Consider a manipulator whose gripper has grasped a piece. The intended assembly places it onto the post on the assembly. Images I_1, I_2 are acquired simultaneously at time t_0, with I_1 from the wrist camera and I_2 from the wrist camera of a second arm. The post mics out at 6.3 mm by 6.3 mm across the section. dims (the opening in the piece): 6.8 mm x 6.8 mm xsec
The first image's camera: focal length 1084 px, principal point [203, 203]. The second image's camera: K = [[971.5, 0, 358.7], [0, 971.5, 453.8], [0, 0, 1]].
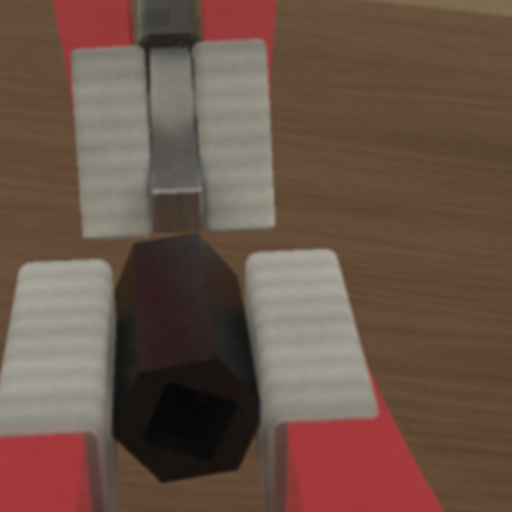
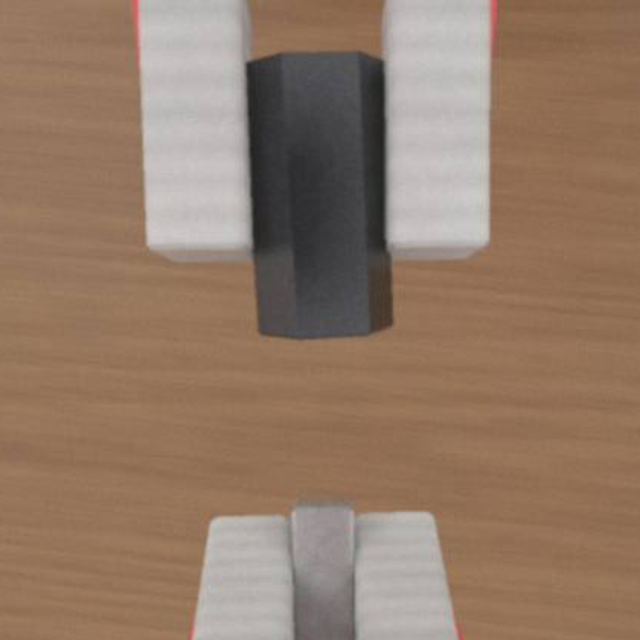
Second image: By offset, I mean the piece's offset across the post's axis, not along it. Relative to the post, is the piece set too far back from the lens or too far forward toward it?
Too far forward toward the lens, 1.5 mm.
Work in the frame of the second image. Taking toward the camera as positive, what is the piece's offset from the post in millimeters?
1.5 mm
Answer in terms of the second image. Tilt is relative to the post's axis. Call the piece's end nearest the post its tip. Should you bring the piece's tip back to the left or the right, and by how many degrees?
The left, 2°
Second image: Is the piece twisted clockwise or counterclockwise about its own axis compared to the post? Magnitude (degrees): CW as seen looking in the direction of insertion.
23° clockwise
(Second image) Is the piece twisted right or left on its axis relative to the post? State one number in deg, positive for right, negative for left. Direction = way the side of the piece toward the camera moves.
-23
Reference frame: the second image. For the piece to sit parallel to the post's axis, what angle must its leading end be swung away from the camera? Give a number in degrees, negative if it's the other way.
-7
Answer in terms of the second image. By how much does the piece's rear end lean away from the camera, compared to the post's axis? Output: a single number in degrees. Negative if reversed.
-7
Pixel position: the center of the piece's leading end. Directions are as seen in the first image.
[174, 285]
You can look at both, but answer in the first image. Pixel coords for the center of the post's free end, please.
[177, 212]
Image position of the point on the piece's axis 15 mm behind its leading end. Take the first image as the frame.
[182, 358]
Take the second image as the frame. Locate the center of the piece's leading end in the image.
[326, 331]
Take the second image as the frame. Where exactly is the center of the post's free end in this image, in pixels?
[322, 502]
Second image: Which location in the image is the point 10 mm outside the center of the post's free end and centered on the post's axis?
[321, 406]
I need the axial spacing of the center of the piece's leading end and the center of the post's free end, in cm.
1.77
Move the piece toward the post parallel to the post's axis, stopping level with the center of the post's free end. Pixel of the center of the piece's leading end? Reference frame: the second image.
[329, 504]
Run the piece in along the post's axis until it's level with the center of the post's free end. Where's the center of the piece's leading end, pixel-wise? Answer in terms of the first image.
[171, 201]
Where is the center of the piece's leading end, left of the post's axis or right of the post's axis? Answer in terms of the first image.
left
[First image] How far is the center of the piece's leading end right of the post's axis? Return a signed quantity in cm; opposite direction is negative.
-0.07
